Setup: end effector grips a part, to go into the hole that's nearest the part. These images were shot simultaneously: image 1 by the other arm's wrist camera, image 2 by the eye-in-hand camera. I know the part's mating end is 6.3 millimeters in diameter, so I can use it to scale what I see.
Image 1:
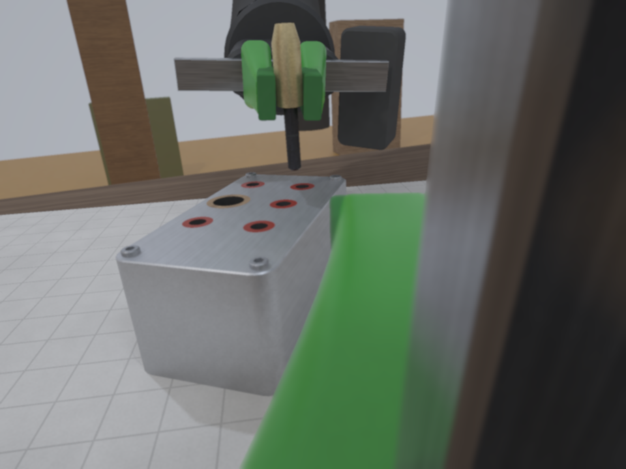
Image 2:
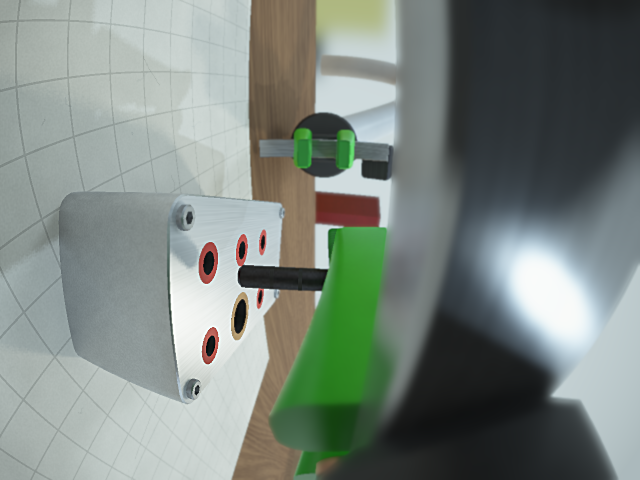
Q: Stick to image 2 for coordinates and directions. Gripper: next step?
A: Swing the part's tail end 4° toward the bottom of the picture and 6° to the near side, pivoting on its tip. Shift the part 2.3 mm toward the top of the picture and 2.0 mm to the near side. Then guide it straight in.
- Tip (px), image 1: (294, 168)
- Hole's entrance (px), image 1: (302, 186)
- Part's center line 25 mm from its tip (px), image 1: (291, 116)
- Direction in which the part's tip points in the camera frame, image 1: [0.04, 0.86, 0.51]
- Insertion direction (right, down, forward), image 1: [0.05, 0.92, 0.39]
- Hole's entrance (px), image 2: (208, 263)
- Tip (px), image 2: (239, 275)
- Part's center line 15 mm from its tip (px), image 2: (293, 278)
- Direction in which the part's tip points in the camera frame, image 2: [-1.00, -0.04, -0.03]
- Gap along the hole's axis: 9.0 mm
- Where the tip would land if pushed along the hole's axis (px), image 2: (210, 271)
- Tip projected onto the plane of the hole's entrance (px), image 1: (295, 187)
